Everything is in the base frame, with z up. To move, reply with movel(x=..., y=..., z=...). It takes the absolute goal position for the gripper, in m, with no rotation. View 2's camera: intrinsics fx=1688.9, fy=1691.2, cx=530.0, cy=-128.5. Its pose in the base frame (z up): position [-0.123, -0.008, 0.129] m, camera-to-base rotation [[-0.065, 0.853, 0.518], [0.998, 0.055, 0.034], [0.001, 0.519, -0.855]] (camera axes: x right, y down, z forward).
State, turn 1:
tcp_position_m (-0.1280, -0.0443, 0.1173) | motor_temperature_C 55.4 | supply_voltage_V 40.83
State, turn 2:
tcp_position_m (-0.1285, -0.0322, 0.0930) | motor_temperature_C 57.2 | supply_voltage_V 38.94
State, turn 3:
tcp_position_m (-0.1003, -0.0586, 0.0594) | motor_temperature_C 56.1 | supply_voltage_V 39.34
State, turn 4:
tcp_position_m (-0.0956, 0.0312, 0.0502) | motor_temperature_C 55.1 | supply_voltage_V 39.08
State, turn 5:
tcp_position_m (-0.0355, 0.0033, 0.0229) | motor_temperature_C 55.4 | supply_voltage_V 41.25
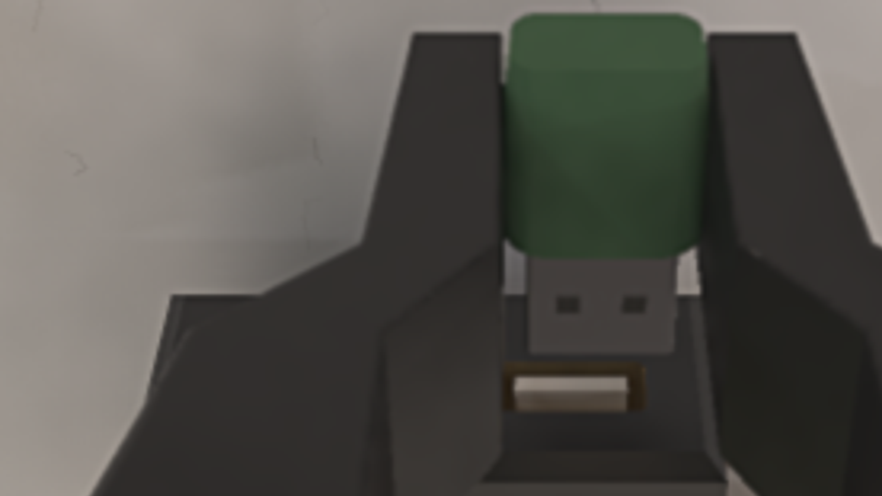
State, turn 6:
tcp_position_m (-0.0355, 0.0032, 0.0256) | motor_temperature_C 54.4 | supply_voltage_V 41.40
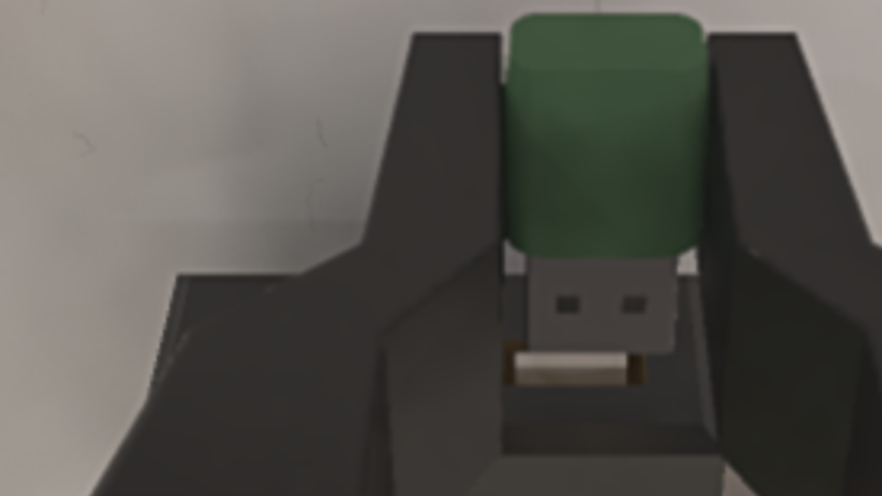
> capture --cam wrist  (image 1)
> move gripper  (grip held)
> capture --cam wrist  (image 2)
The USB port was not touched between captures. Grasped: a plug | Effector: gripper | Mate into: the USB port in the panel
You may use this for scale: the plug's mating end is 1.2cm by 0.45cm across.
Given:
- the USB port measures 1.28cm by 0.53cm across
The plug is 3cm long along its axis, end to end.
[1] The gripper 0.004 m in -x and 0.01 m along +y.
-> movel(x=-0.0395, y=0.0132, z=0.0256)

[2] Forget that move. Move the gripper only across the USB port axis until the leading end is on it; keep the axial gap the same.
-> movel(x=-0.0354, y=0.0011, z=0.0221)
